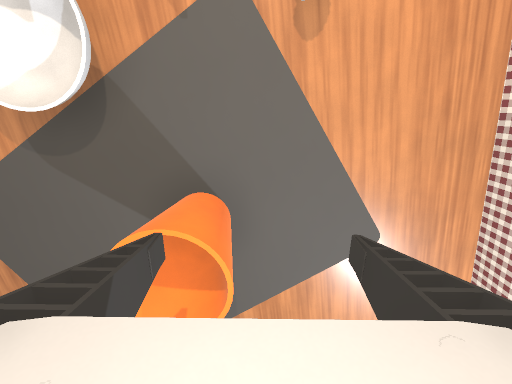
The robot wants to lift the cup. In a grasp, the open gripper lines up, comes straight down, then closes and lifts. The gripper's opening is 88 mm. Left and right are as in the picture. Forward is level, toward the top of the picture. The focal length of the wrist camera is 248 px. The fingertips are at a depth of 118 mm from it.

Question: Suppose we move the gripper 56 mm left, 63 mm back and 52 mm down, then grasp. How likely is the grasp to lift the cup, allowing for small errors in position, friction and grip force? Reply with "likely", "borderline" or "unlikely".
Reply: likely
